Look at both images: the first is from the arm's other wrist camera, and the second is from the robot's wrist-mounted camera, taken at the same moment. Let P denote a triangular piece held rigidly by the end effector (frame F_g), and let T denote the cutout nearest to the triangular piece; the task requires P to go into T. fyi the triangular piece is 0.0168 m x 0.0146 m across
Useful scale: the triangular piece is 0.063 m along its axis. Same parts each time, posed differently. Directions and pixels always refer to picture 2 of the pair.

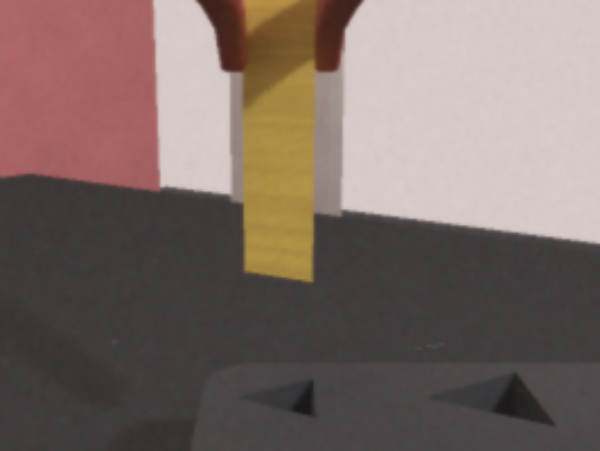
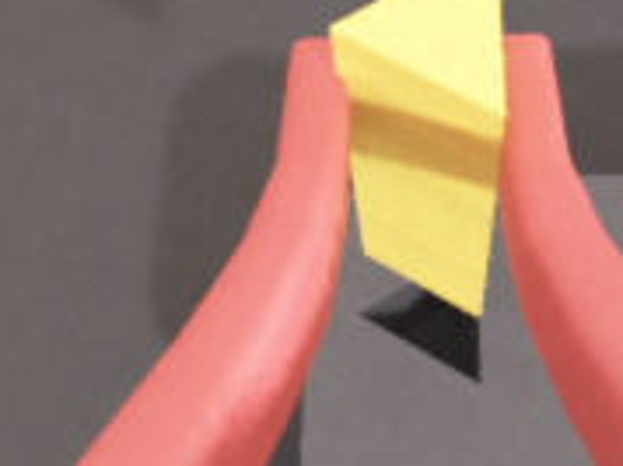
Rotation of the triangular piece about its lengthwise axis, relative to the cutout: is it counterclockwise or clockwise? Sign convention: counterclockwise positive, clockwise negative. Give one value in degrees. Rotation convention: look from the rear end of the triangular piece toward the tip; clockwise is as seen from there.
0
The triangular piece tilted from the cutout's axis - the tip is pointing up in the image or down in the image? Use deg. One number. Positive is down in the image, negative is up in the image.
0
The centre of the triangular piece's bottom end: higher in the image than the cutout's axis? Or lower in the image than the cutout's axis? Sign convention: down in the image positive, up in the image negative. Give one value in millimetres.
0.0
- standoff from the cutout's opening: 29.9 mm

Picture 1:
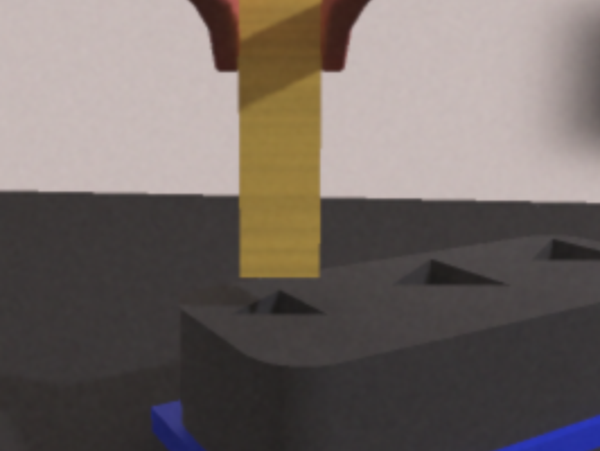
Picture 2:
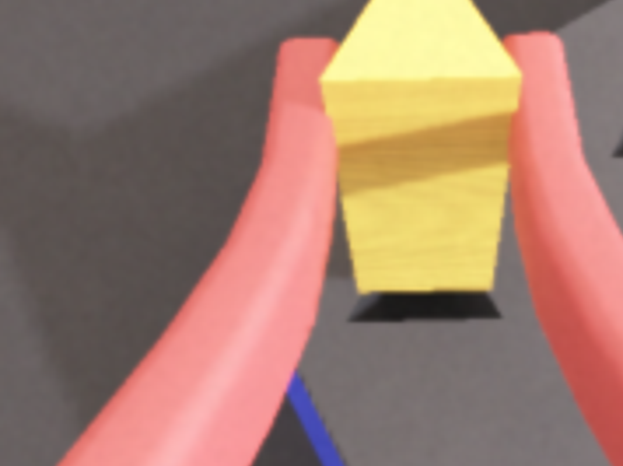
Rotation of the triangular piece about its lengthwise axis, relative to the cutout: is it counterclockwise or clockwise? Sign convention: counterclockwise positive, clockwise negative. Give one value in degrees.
0
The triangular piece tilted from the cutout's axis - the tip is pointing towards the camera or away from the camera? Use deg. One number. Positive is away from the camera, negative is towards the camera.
0
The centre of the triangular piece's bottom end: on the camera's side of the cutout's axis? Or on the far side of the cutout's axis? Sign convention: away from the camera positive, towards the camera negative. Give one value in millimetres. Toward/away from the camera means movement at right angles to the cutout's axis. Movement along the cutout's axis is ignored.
0.7
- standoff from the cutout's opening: 7.7 mm

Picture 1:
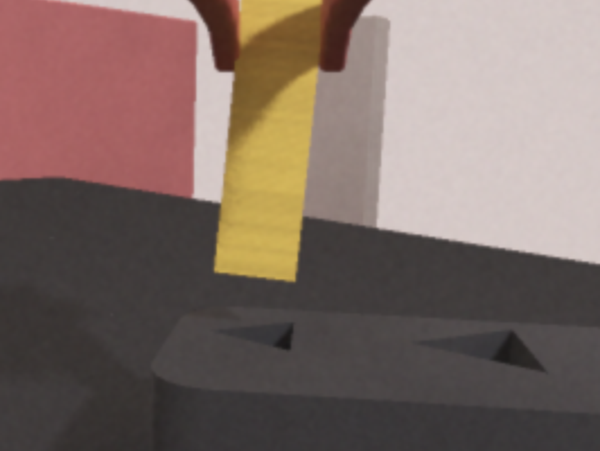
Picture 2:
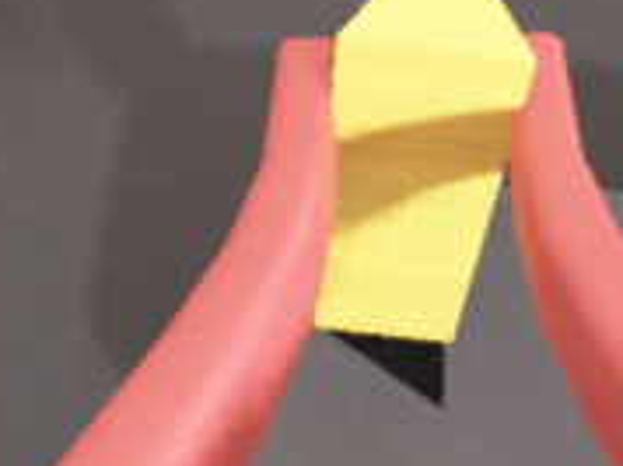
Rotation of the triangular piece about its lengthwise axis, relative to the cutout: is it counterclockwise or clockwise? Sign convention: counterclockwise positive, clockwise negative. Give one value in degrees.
27
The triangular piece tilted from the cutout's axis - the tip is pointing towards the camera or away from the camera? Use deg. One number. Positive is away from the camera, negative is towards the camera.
-4
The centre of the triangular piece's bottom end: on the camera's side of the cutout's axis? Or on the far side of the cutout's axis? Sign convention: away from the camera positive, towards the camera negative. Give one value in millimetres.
-0.4
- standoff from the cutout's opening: 13.4 mm

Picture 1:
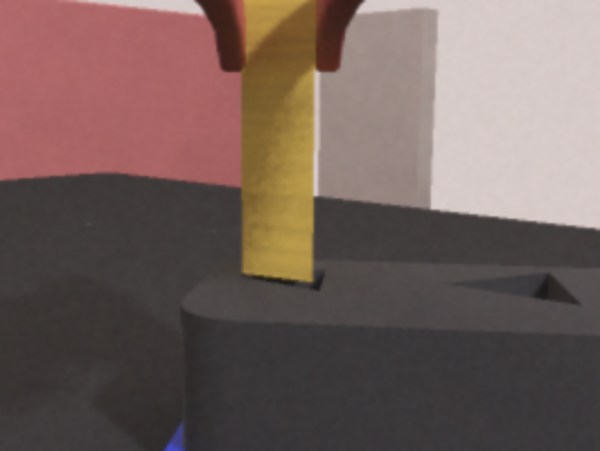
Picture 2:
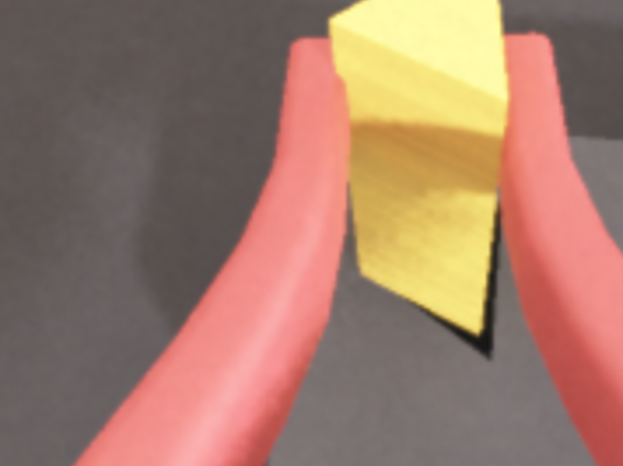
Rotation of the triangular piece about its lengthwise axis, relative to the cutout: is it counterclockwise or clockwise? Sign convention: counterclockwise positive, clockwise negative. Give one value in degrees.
9
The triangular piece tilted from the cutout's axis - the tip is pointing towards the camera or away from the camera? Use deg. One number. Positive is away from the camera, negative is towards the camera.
0
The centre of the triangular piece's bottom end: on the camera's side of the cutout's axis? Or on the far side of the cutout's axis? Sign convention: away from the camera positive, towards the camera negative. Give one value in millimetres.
0.0
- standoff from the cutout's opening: 1.2 mm

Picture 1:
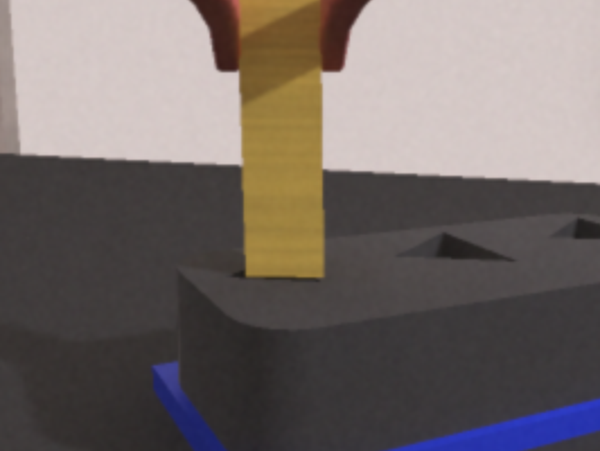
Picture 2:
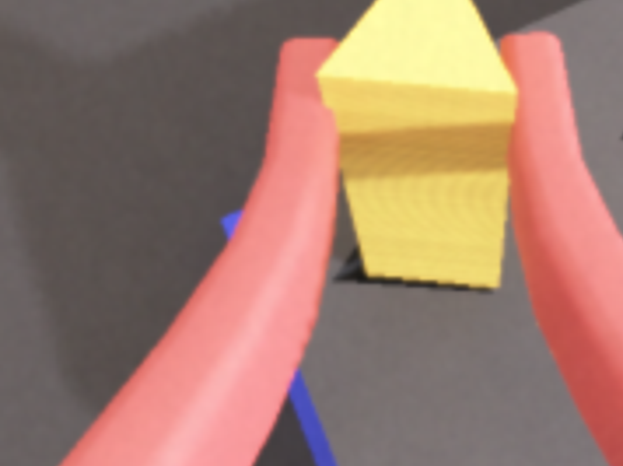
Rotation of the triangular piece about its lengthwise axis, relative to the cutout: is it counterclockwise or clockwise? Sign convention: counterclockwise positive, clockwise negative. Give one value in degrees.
-2
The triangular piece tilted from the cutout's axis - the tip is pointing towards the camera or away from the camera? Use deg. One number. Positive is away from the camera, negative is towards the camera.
0
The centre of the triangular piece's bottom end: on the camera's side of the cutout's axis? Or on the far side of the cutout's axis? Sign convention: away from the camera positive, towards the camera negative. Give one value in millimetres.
-0.4
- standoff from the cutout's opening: 0.5 mm

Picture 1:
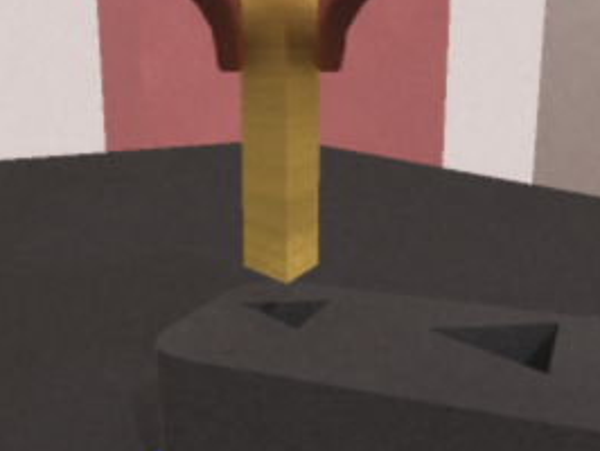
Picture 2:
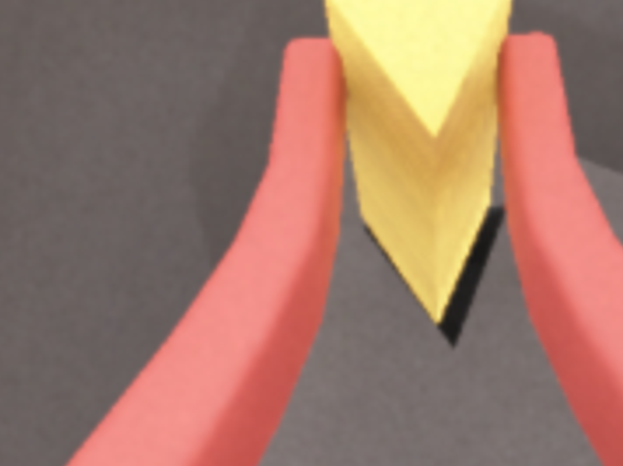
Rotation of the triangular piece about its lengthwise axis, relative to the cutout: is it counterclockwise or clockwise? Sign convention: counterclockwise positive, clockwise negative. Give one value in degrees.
-2
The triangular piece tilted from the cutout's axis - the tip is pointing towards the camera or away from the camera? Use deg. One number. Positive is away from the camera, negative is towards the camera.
0
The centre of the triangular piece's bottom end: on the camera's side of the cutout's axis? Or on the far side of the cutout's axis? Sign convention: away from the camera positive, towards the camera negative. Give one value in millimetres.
-1.2
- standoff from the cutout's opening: 9.7 mm
